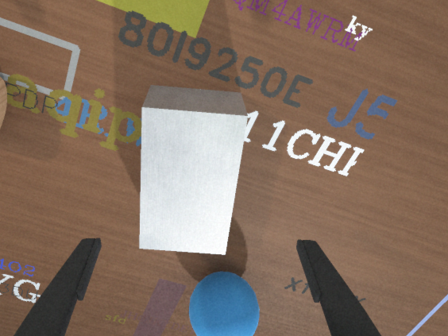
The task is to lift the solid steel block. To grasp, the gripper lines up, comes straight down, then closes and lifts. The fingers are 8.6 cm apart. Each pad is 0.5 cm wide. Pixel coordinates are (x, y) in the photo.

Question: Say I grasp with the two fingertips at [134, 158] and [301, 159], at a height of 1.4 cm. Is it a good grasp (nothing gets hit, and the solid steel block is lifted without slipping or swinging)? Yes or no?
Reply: Yes
